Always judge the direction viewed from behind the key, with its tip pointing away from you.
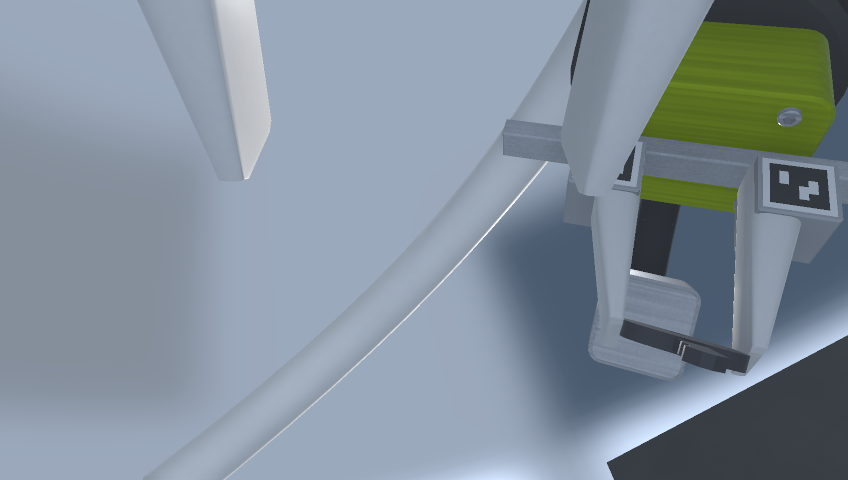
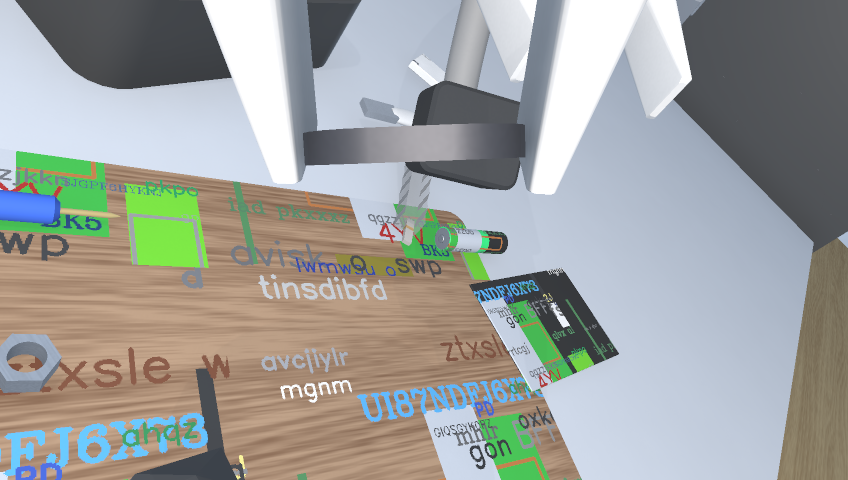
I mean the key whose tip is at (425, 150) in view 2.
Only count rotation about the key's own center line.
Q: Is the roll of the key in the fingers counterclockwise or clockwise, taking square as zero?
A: counterclockwise
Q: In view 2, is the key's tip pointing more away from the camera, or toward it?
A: away
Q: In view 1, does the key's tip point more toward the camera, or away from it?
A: toward
